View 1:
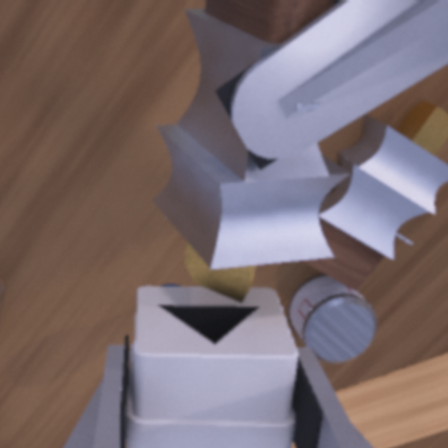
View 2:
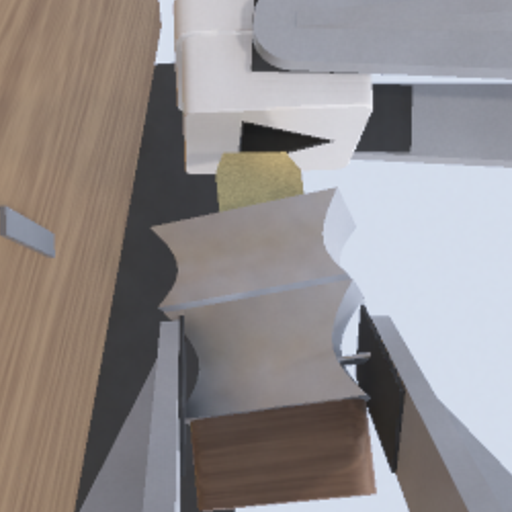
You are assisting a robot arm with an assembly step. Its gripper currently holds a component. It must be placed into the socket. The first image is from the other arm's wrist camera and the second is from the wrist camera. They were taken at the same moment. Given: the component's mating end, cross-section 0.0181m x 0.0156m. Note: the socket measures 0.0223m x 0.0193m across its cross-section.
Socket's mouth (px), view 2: [271, 143]
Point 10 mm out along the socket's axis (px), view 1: [213, 275]
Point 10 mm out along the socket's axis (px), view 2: [272, 189]
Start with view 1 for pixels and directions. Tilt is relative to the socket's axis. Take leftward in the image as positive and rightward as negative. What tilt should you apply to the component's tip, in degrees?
-2°
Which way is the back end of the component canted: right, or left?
It's canted right.
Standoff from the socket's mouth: 5.1 mm
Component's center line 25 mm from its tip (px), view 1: [242, 177]
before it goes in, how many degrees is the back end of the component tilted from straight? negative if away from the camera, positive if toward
+4°
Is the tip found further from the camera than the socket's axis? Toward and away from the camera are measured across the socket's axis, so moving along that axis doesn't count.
Yes
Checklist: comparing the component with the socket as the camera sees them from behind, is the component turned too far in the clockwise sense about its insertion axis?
No
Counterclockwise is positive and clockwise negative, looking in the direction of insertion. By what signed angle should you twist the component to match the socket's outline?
-18°
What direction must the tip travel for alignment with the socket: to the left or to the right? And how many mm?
3.4 mm left
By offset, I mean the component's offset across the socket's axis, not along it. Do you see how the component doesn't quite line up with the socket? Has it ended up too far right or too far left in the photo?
It's ended up too far right.
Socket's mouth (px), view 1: [210, 317]
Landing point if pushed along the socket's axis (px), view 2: [248, 136]
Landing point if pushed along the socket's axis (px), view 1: [226, 309]
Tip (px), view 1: [228, 288]
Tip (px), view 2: [249, 160]
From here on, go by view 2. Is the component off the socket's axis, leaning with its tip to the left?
Yes
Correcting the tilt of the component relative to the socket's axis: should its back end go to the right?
No
